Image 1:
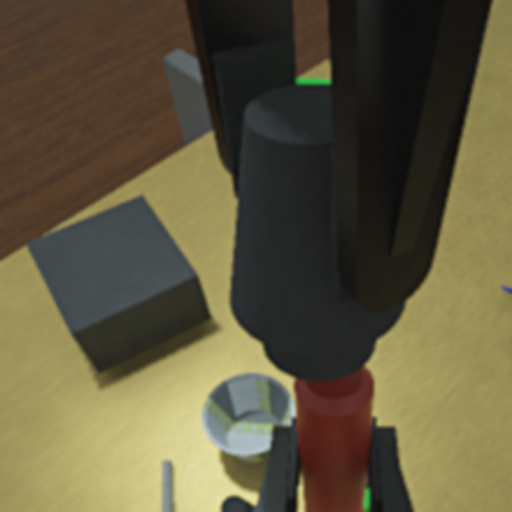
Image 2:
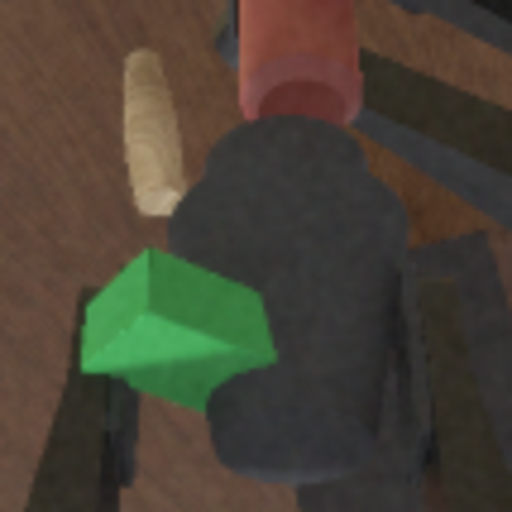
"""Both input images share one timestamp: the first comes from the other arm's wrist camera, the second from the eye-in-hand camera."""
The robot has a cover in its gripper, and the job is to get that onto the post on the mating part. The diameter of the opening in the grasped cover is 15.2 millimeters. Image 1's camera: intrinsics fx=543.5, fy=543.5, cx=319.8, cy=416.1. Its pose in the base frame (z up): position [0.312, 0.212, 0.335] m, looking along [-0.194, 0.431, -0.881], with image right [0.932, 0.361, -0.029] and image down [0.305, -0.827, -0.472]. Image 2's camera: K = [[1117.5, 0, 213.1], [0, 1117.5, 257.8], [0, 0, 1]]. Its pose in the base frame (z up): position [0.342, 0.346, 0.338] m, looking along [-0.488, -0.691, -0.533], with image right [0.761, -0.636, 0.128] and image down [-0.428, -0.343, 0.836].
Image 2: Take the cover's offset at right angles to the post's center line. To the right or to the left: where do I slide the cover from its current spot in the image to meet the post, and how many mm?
To the right, 2.1 mm
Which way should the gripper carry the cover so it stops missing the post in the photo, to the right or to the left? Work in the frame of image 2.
It should carry it to the right.
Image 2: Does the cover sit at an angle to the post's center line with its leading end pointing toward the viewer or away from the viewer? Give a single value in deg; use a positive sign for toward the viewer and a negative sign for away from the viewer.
0
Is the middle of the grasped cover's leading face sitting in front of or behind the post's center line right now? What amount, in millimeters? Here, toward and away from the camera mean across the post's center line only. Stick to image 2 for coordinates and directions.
behind, 1.5 mm
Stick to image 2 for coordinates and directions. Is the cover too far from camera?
Yes
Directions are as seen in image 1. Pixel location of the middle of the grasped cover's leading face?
(319, 340)
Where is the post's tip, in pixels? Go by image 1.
(334, 376)
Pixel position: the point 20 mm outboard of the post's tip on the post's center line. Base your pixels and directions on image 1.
(334, 280)
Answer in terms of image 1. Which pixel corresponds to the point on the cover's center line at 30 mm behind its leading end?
(314, 151)
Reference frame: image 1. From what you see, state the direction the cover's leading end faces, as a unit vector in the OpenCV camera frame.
[0.02, 0.62, 0.79]
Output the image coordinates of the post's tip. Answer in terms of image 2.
(301, 111)
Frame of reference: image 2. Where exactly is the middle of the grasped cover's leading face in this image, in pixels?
(285, 171)
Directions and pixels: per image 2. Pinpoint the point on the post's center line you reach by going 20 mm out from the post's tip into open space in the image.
(307, 249)
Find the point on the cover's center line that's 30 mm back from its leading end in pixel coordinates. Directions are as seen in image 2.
(292, 406)
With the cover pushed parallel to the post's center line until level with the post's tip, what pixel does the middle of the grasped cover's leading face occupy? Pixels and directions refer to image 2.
(283, 121)
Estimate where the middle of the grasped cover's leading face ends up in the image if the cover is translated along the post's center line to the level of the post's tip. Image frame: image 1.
(320, 372)
